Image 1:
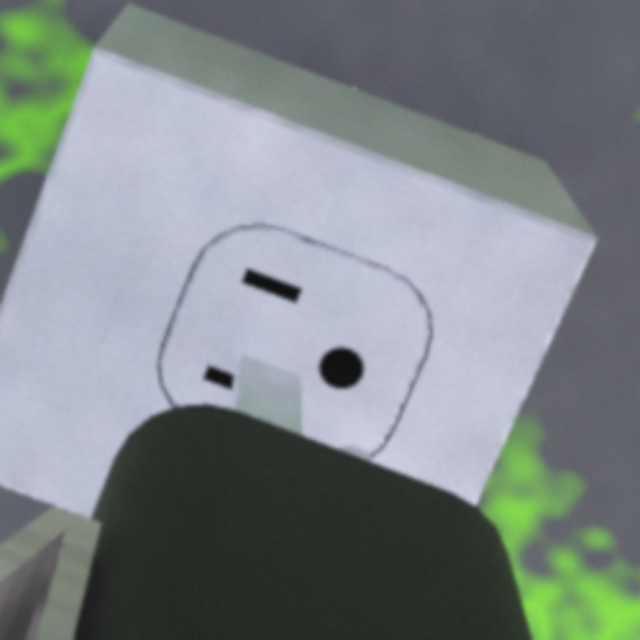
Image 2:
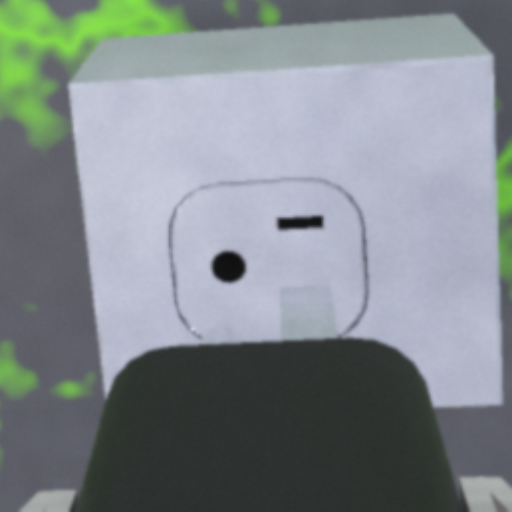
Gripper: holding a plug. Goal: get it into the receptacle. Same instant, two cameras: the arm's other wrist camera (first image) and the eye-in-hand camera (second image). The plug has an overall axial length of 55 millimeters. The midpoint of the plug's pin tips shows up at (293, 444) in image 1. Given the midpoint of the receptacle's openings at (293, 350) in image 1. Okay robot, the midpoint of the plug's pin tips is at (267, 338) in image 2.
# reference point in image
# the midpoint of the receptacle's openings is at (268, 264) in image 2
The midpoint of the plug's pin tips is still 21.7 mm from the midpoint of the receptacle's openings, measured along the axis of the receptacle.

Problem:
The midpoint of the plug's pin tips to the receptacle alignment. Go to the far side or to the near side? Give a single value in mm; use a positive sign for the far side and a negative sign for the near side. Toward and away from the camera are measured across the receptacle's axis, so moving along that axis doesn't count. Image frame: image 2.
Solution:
0
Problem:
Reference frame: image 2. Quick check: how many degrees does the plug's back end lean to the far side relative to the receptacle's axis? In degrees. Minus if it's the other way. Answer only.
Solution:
0
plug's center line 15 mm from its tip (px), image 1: (293, 528)
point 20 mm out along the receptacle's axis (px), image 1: (294, 435)
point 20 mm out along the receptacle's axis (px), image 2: (268, 332)
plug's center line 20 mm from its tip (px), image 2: (268, 433)
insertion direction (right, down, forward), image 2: [0.07, -0.21, 0.97]
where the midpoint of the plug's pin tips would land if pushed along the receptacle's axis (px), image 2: (268, 264)
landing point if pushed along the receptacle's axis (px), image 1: (293, 350)
